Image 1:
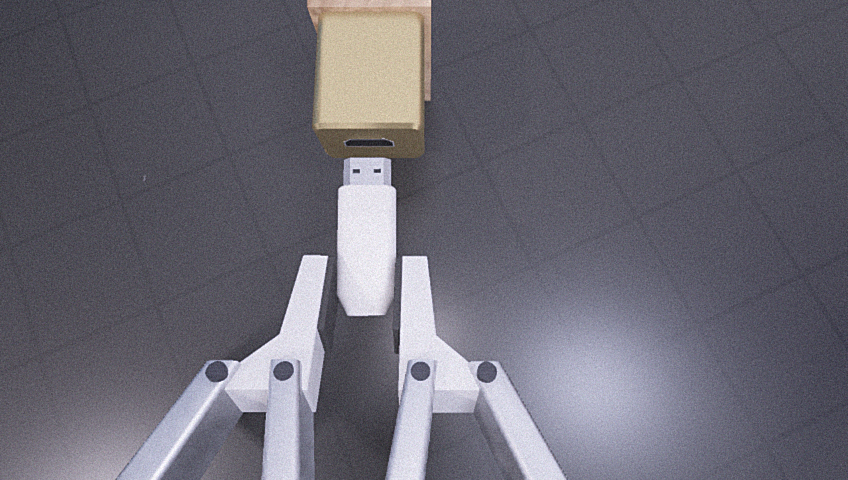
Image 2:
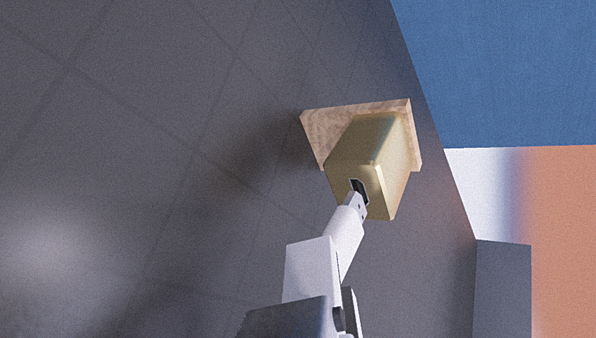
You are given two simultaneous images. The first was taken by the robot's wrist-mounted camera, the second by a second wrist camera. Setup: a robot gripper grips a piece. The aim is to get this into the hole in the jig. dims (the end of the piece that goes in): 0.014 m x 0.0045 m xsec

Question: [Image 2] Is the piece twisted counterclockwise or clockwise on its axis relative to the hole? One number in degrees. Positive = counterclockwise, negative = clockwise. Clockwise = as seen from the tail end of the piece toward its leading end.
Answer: -2

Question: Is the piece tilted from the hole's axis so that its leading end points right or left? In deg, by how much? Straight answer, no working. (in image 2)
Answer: Right, 1°

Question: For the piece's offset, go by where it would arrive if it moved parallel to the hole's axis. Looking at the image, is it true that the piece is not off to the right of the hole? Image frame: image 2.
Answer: No

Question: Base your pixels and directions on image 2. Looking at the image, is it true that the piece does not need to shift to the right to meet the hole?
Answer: Yes

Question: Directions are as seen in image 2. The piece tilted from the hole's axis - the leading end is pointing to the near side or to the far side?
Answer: Near side

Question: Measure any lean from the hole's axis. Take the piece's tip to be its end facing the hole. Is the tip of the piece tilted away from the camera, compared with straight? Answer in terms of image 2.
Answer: No

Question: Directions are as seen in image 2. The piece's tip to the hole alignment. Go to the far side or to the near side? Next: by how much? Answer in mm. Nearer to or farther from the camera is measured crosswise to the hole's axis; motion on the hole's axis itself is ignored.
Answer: Far side, 1.1 mm

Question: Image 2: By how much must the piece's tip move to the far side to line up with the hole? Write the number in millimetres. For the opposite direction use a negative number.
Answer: +1.1
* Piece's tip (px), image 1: (367, 159)
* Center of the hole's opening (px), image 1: (368, 142)
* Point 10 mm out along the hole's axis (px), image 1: (367, 173)
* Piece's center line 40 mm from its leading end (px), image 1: (366, 293)
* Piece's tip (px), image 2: (359, 203)
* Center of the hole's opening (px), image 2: (360, 192)
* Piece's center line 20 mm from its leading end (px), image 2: (339, 242)
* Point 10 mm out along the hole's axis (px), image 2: (351, 209)
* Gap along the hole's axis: 6.3 mm
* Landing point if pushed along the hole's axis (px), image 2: (364, 192)
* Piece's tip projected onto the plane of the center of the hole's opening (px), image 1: (368, 140)

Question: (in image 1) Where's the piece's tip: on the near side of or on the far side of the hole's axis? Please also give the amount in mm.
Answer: Near side, 2.0 mm

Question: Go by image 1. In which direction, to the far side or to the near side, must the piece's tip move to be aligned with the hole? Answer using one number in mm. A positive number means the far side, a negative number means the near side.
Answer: +2.0
